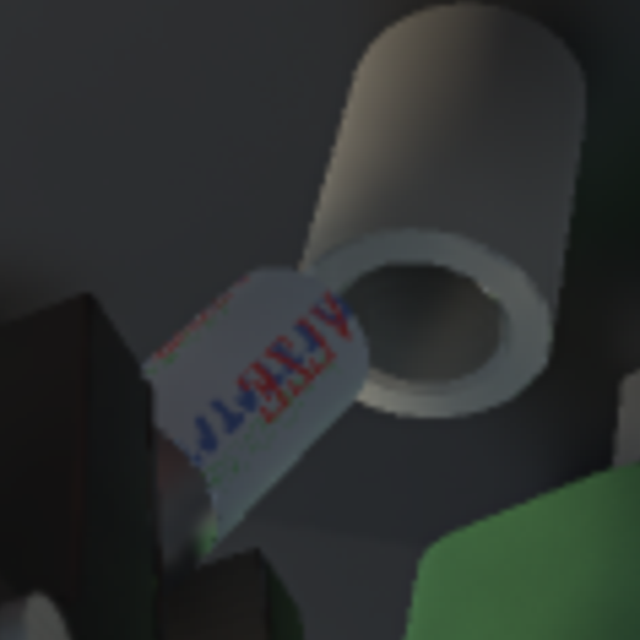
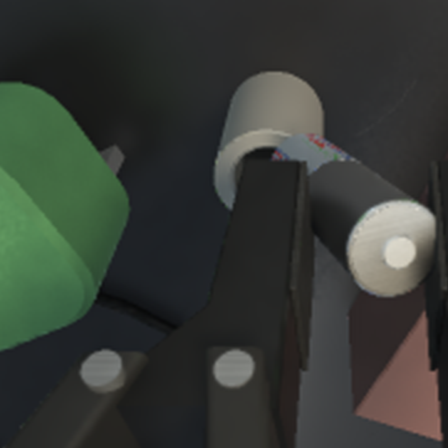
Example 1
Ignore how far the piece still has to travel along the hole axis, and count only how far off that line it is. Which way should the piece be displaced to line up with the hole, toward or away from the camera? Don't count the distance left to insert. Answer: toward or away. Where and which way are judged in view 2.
away
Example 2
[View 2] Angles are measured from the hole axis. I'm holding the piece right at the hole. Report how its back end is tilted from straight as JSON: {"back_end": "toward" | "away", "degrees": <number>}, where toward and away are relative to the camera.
{"back_end": "toward", "degrees": 17}
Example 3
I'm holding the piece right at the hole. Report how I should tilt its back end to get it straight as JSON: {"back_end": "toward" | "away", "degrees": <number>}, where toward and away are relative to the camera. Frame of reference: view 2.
{"back_end": "away", "degrees": 17}
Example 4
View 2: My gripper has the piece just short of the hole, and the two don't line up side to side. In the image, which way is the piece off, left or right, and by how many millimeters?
Right, 7.1 mm
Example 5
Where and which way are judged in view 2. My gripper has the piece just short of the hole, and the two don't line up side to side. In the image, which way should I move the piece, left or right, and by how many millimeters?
Left, 7.1 mm
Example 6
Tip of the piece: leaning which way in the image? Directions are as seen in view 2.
Left
